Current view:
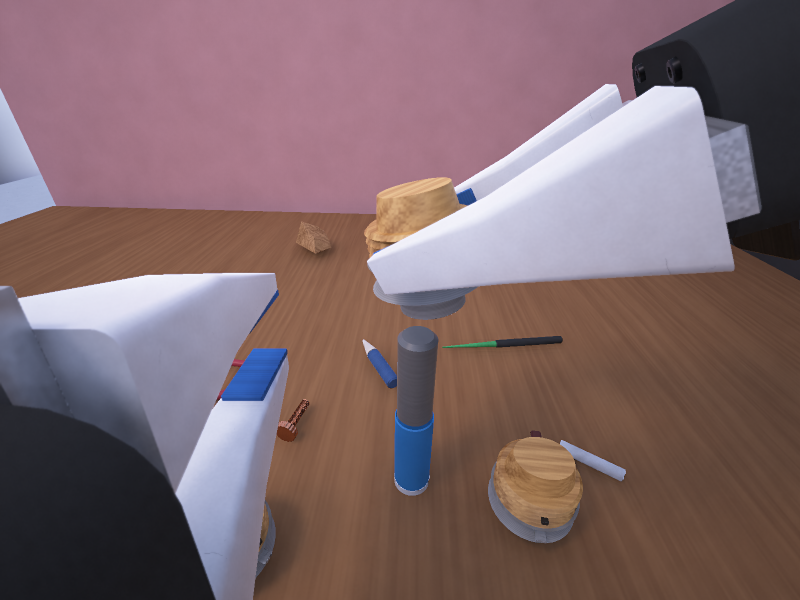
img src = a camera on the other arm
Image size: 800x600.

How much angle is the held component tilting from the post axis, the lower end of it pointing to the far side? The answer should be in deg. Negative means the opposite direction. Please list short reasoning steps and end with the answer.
Lower end at (432, 303)
30 mm back along its center line: (421, 231)
If it were straight, that would be at (437, 231)
The difference has a component of 1.8 px to the far side
At about 0.98 px/mm, that's 1.8 / 0.98 = 1.8 mm
Its back end leans asin(1.8 / 30) = 3° that way, so its lower end points to the near side
Answer: -3
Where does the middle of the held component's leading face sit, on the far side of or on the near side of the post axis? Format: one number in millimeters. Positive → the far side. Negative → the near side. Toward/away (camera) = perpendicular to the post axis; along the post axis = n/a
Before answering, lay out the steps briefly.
Lower end at (432, 303), post at (418, 335)
Gap along the axis ≈ 20.1 mm
Pushed straight on, it lands at (430, 343)
Its miss has a component of 7.6 px to the near side
Scale that way ≈ 1.39 px/mm
Offset = 7.6 / 1.39 = 5.5 mm
Answer: -5.5
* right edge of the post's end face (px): (434, 336)
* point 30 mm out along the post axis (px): (420, 274)
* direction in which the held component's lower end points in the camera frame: [0.18, 0.88, 0.44]
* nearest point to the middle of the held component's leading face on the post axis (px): (419, 295)
